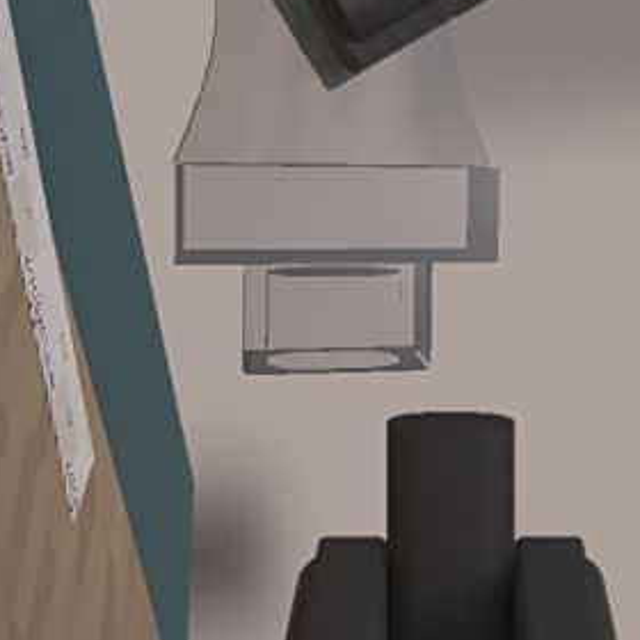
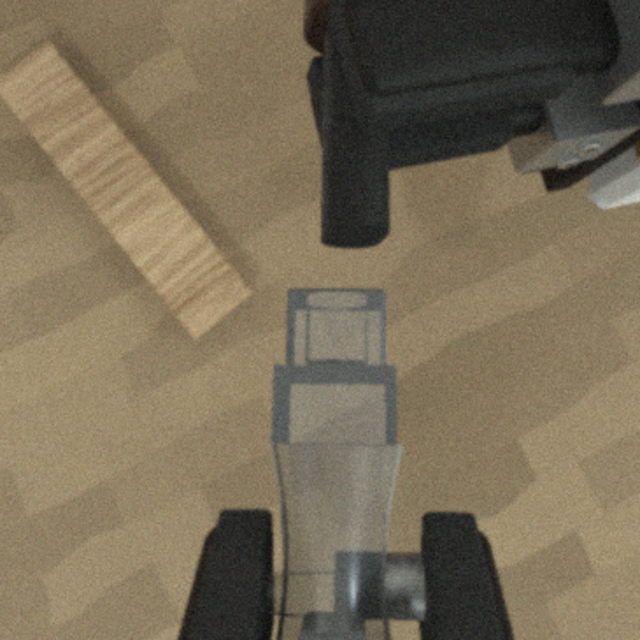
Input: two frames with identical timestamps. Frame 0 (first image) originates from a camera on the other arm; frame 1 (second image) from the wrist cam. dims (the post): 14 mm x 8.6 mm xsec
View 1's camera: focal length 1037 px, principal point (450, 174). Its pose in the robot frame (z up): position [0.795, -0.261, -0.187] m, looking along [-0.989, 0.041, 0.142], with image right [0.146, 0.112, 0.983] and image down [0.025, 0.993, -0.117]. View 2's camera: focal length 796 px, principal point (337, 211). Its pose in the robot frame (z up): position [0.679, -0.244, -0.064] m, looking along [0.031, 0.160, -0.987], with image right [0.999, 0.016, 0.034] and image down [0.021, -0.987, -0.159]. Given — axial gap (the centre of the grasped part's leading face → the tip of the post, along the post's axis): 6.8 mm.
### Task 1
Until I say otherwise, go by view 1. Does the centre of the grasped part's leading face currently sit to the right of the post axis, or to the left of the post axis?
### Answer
left
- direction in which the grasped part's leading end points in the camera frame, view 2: [0.01, -0.96, 0.28]
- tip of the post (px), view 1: (450, 421)
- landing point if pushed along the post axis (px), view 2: (337, 256)
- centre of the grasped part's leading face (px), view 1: (333, 359)
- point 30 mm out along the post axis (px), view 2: (352, 464)

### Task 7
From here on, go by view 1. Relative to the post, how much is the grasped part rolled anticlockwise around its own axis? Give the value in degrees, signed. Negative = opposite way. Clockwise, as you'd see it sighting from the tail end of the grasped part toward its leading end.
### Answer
11
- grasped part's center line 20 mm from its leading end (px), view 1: (335, 174)
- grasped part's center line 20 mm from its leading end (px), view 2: (336, 437)
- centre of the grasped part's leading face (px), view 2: (337, 300)
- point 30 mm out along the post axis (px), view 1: (450, 144)
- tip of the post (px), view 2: (354, 237)
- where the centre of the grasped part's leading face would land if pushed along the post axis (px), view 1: (333, 422)
